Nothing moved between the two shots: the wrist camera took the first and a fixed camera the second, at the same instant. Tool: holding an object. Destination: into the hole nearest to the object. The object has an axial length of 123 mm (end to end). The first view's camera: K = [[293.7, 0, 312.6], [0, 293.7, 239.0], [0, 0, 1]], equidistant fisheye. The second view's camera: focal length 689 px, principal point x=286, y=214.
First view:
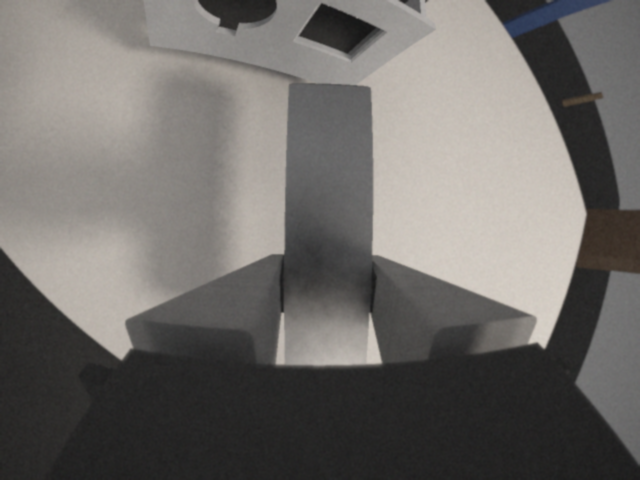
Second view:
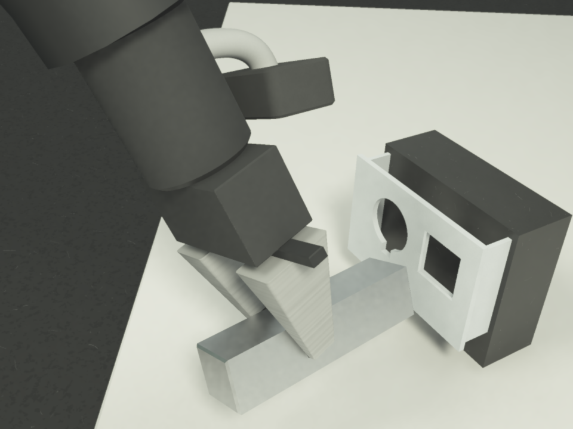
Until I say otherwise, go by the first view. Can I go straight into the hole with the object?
Not yet. Swing the object's back end 7° left and 3° towards the camera, pivoting on its tip. Roll it 22° clockwise, as seen from its back end. Shift the object 1.0 mm towards the camera. Then slide it straight in.
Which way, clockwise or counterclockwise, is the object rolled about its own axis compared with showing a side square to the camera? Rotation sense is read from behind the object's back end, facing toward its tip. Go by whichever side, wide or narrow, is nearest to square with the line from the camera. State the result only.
Clockwise
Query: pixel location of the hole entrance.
x=337, y=35
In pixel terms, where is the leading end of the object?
x=327, y=98
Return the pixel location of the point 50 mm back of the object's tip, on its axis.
x=326, y=219
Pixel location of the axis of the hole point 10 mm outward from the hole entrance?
x=335, y=51
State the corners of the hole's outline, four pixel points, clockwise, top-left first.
x=321, y=4, x=384, y=32, x=350, y=61, x=295, y=41
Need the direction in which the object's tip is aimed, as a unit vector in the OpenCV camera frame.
[0.02, -1.00, -0.05]
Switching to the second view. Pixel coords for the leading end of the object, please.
x=392, y=284
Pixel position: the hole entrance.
x=438, y=265
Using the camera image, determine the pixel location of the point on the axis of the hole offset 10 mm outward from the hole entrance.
x=425, y=270
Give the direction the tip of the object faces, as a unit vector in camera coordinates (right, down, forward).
[0.79, -0.33, 0.52]
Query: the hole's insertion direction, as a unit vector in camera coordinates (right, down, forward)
[0.86, -0.26, 0.44]
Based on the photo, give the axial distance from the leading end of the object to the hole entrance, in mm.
34.5 mm
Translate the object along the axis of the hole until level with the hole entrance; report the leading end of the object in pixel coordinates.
x=438, y=266
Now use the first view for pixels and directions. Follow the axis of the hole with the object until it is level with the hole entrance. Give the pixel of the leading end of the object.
x=336, y=36
